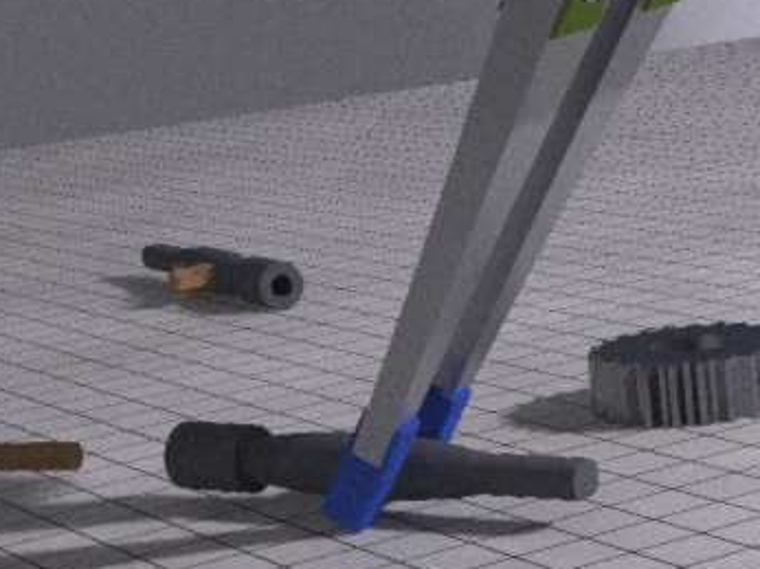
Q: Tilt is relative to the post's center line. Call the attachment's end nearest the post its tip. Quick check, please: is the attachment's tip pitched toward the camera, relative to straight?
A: No
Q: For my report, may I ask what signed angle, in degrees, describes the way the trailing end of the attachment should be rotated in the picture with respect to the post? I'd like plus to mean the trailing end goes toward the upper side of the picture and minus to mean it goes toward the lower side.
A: +3°
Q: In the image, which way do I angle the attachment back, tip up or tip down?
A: Tip down
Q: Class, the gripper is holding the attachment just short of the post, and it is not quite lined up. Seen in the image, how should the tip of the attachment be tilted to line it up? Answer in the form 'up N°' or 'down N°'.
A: down 3°
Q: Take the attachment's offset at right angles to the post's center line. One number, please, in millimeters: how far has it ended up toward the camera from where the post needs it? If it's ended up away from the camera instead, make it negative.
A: -3.3 mm
